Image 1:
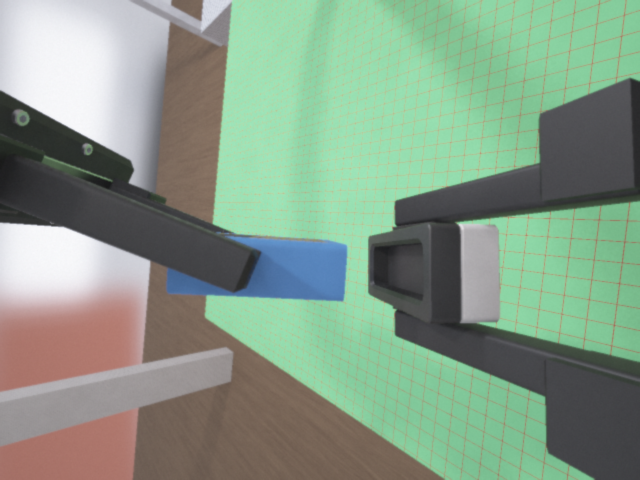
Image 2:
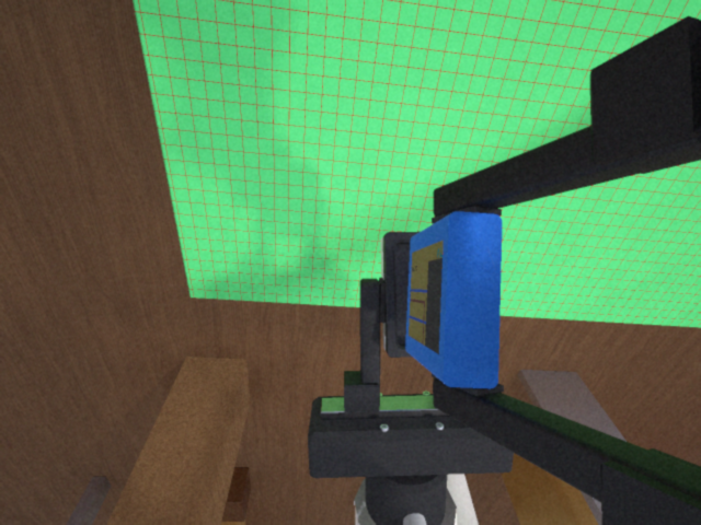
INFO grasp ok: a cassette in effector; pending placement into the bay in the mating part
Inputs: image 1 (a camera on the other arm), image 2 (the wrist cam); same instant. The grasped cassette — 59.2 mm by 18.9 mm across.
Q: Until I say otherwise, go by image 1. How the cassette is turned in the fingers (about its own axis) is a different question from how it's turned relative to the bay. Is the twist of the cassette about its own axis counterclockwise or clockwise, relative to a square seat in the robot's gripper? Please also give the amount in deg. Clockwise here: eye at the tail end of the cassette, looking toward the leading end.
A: 3° clockwise
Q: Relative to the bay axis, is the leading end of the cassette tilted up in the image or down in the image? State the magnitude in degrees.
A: 3° down
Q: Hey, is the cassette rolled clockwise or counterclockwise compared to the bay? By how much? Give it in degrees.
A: 5° clockwise
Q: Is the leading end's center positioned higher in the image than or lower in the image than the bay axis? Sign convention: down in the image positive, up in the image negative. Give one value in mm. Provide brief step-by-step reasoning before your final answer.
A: Leading end at (333, 264), bay at (390, 268)
Gap along the axis ≈ 24.4 mm
Pushed straight in, it lands at (390, 264)
Its miss has a component of 3.6 px up in the image
Scale that way ≈ 2.36 px/mm
Offset = 3.6 / 2.36 = 1.5 mm
=> -1.5
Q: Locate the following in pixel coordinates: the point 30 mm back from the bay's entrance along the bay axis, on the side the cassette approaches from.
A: (320, 267)
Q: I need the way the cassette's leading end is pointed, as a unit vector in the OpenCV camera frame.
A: [0.99, 0.06, 0.10]
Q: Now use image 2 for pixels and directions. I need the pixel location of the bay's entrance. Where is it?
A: (413, 293)
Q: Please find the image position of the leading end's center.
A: (426, 294)
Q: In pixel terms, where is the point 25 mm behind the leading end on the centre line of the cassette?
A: (443, 296)
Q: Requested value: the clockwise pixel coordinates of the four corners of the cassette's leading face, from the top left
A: (410, 234), (447, 237), (442, 355), (405, 353)
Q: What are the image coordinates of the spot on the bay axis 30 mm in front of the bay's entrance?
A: (426, 295)
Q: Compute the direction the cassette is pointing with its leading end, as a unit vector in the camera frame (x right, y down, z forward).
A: [-0.06, 0.07, 1.00]
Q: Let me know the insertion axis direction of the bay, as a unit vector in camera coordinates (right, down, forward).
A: [-0.02, 0.06, 1.00]
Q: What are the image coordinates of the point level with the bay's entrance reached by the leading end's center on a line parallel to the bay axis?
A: (416, 292)
